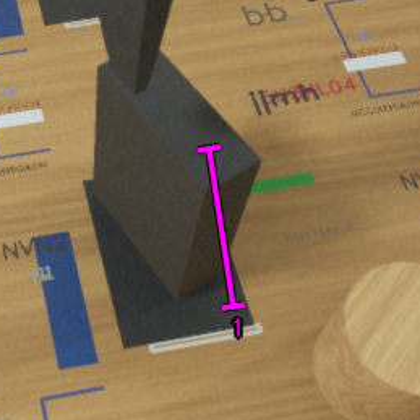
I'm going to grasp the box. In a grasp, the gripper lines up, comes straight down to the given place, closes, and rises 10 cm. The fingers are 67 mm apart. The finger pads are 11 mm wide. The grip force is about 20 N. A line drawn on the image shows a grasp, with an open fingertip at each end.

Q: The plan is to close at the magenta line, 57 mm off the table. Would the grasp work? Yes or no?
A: No
